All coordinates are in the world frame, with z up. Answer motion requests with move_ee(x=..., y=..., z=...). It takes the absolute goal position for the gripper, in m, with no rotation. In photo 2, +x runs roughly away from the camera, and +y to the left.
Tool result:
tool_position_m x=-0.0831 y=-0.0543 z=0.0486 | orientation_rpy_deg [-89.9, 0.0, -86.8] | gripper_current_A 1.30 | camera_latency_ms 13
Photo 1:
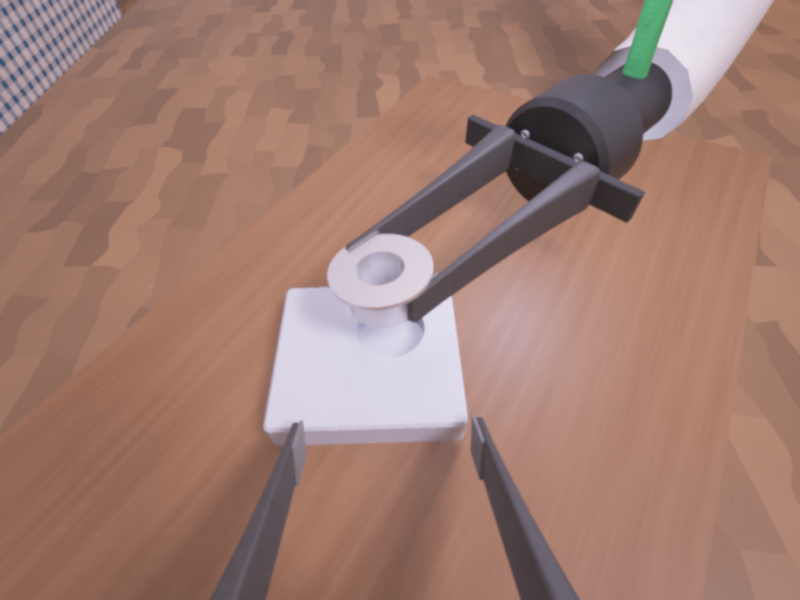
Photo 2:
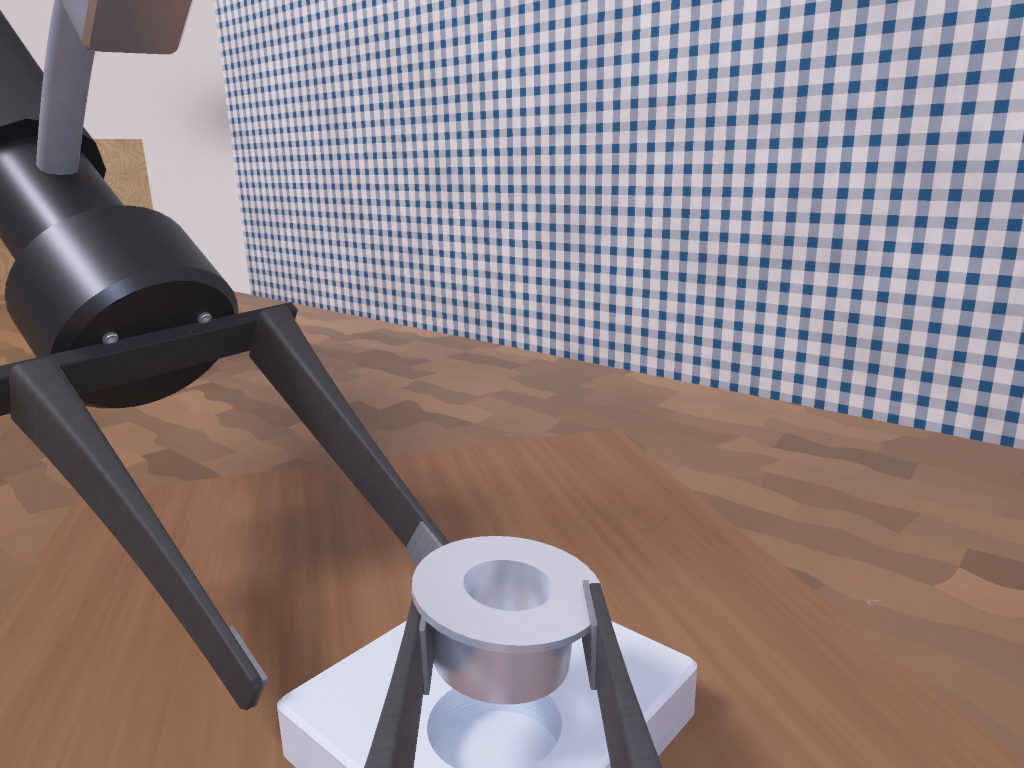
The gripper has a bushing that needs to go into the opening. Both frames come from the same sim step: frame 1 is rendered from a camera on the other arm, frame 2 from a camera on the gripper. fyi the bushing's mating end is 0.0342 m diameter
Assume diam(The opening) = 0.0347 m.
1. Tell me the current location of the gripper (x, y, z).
x=-0.0831 y=-0.0543 z=0.0486
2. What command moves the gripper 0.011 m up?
move_ee(x=-0.0831, y=-0.0543, z=0.0596)
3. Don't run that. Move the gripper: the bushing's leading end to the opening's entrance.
move_ee(x=-0.0832, y=-0.0521, z=0.0284)
